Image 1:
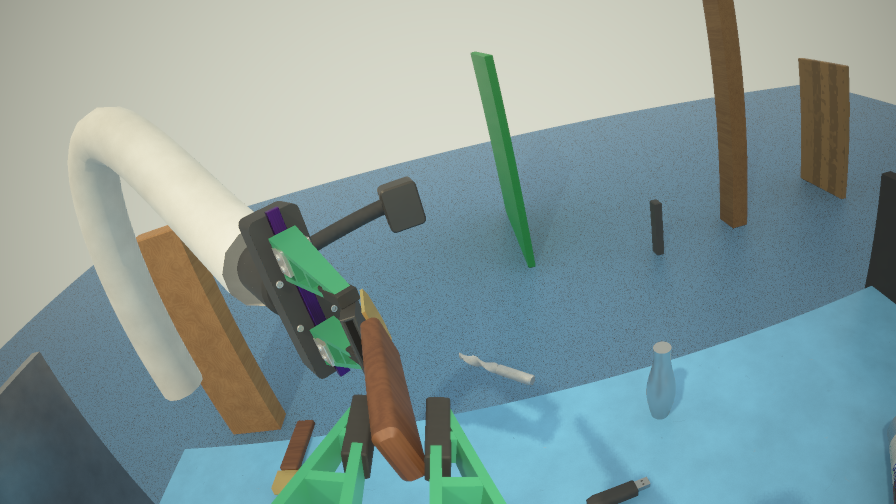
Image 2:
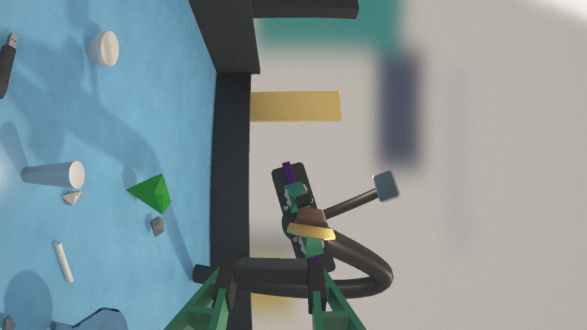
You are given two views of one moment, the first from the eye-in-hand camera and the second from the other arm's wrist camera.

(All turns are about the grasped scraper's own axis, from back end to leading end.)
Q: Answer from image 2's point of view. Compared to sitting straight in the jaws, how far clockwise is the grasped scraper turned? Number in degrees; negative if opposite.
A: 26.6
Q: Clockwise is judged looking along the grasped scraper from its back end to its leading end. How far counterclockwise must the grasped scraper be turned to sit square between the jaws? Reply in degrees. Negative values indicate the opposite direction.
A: -26.6
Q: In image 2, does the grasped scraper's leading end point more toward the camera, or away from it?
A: Toward
